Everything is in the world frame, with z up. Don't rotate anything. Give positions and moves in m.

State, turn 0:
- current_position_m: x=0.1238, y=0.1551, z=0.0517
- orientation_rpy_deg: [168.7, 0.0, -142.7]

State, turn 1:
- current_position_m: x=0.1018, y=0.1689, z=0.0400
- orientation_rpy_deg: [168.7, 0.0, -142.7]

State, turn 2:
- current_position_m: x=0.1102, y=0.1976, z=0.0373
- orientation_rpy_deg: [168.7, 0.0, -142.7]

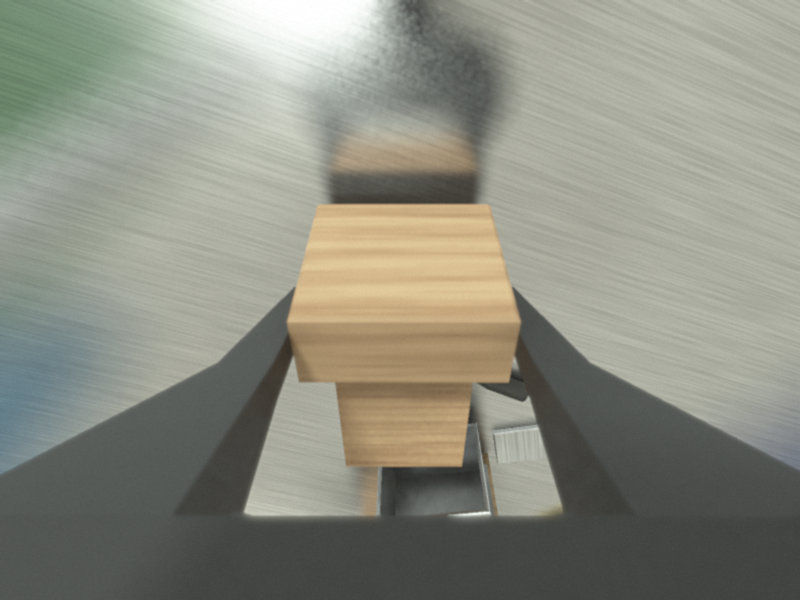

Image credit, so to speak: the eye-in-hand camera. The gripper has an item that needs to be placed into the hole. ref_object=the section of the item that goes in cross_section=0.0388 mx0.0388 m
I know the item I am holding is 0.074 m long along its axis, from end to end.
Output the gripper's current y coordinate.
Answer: 0.1976 m
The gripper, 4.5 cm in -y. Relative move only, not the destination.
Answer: x=0.0000, y=-0.0450, z=0.0000
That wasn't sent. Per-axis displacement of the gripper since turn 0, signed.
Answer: x=-0.0136, y=0.0425, z=-0.0144
